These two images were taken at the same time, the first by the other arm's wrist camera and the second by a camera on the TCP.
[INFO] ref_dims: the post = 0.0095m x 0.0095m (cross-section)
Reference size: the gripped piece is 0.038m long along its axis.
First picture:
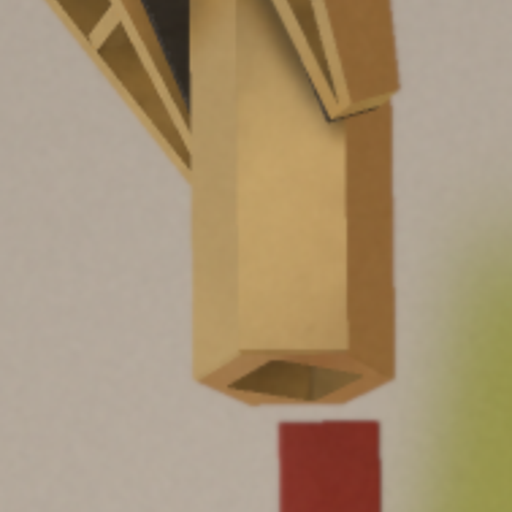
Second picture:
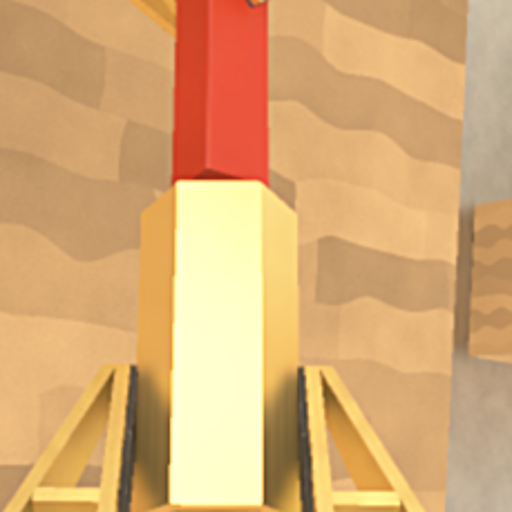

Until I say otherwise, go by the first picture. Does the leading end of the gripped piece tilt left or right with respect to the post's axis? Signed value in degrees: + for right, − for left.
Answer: 0

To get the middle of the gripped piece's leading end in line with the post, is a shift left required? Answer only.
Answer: no

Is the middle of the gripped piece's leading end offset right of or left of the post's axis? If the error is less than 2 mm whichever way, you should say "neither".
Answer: left

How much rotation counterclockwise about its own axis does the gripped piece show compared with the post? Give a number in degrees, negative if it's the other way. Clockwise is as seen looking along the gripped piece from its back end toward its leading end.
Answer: 31

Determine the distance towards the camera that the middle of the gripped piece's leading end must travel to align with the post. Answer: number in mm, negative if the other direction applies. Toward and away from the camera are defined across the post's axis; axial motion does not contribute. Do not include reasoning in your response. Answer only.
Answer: -1.9

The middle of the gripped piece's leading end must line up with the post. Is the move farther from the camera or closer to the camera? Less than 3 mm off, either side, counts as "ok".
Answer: ok
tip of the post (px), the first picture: (329, 434)
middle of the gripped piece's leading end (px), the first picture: (294, 381)
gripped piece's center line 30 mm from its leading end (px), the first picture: (291, 70)
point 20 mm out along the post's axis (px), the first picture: (326, 228)
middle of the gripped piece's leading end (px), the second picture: (219, 211)
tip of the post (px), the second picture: (219, 192)
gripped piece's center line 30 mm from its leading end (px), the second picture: (216, 449)
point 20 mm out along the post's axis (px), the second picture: (217, 340)
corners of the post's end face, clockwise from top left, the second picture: (168, 197), (206, 167), (271, 186), (231, 215)
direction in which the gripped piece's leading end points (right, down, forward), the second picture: [0.01, -0.95, 0.30]
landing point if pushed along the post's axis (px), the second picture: (219, 178)
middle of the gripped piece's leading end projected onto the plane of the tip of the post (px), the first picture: (295, 428)
